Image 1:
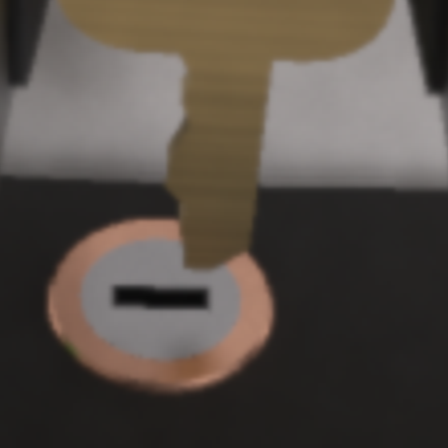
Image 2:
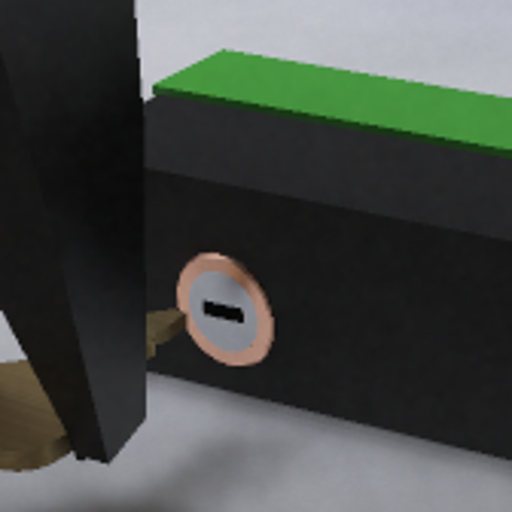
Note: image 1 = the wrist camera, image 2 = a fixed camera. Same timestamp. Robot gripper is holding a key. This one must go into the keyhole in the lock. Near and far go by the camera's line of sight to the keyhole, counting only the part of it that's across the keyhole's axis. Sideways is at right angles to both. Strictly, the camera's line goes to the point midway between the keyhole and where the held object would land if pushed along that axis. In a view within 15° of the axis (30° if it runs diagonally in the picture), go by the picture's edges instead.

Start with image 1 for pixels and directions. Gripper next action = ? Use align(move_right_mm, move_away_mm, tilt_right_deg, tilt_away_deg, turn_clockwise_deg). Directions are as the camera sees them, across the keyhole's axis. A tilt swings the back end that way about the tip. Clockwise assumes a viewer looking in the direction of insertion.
align(-2.9, 1.2, 0, 0, -2)
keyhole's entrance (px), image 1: (160, 298)
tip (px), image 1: (197, 259)
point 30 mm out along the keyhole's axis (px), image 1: (180, 60)
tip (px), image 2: (181, 317)
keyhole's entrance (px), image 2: (223, 311)
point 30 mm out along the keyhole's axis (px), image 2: (103, 384)
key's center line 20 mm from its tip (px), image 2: (100, 366)
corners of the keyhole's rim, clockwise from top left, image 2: (202, 299), (242, 308), (244, 323), (203, 314)
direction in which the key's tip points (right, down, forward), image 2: [0.56, -0.36, 0.75]
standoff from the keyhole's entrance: 7.3 mm
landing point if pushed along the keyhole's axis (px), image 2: (209, 300)
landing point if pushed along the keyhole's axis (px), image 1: (192, 310)
